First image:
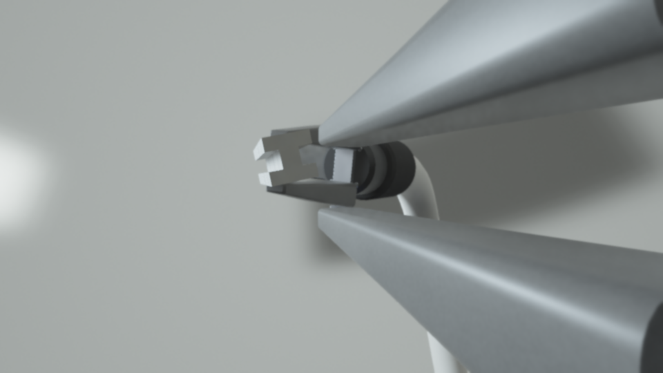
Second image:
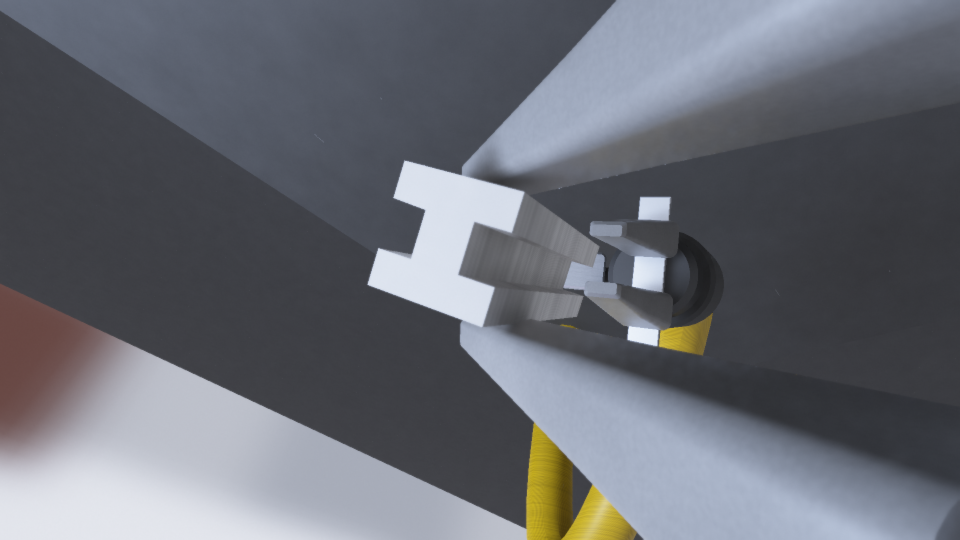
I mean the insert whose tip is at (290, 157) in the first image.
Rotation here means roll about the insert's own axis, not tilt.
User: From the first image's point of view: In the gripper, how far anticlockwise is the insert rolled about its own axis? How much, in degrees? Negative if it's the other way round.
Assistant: 16
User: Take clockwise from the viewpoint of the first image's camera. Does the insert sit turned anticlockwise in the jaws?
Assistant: yes
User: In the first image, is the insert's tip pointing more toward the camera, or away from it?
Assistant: toward
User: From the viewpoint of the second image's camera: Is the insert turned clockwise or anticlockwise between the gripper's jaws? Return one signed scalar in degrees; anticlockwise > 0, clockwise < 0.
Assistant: -16
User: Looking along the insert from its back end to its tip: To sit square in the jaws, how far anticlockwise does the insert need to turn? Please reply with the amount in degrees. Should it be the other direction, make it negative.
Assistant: 16
